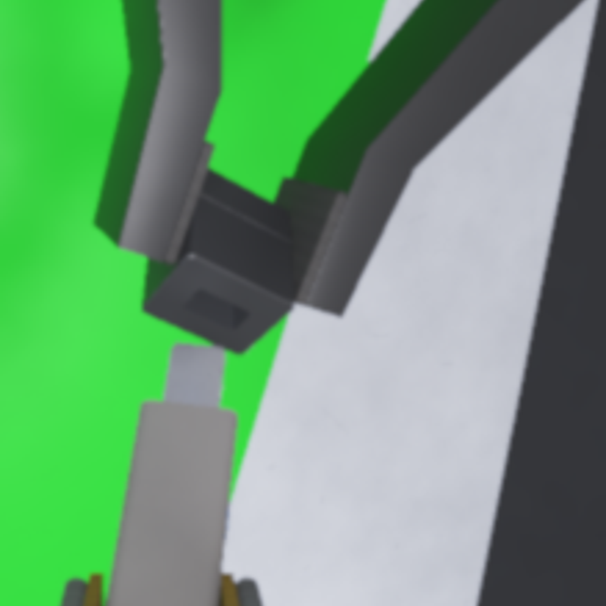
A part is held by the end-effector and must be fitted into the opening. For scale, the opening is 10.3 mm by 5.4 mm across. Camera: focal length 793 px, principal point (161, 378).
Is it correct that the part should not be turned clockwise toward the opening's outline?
No

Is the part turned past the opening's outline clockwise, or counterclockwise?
counterclockwise

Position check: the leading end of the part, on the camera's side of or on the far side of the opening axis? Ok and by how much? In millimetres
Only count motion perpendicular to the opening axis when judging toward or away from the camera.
4.3 mm to the far side

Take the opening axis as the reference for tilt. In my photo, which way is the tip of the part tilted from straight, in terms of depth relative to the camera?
Toward the camera

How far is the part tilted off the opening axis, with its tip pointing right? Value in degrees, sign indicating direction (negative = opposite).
4

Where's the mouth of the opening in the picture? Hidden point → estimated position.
(217, 310)

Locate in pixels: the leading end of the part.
(199, 350)

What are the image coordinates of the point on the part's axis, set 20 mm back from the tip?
(183, 460)

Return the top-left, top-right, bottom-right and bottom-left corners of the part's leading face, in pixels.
(175, 342), (222, 347), (221, 358), (176, 353)

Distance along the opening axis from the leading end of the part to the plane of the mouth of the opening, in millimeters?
5.1 mm

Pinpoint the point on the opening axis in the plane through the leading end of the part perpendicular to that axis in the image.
(216, 333)
